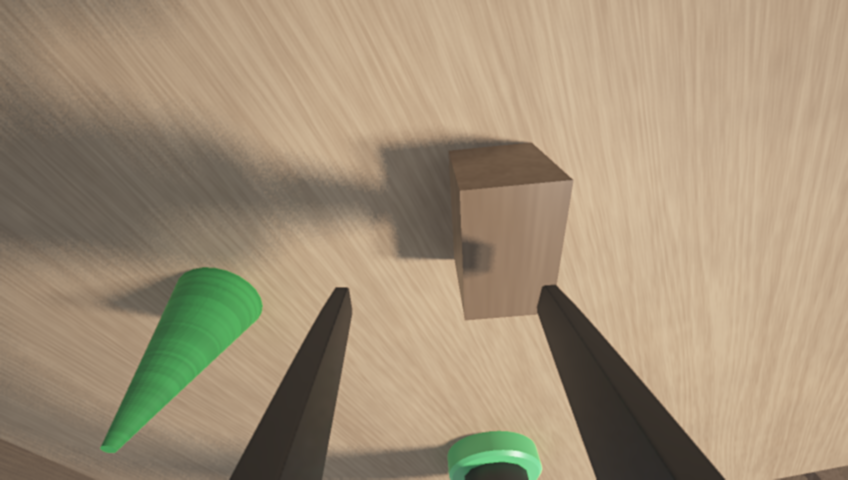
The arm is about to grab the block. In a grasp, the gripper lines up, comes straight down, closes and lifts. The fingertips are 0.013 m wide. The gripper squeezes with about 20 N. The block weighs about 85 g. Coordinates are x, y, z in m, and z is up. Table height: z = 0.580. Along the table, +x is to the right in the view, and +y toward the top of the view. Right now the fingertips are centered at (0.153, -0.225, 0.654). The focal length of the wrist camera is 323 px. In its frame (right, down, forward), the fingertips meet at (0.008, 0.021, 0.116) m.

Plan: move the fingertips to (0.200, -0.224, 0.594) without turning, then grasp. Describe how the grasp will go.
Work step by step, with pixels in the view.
Open fingertips: (461, 217) and (591, 216)
Their height above the table: 0.014 m
Way in: a finger hits the block at (472, 247).
Answer: A finger hits the block on the way in.

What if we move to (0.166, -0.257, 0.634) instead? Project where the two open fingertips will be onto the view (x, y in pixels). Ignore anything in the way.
(394, 321) and (539, 320)

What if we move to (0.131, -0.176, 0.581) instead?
(316, 114) and (461, 115)

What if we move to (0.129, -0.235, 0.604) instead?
(321, 247) and (455, 246)

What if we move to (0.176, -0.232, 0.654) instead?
(414, 313) and (595, 311)

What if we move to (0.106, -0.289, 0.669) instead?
(250, 440) and (412, 437)

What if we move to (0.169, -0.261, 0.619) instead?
(400, 306) and (533, 304)

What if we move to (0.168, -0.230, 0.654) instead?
(393, 309) and (576, 307)
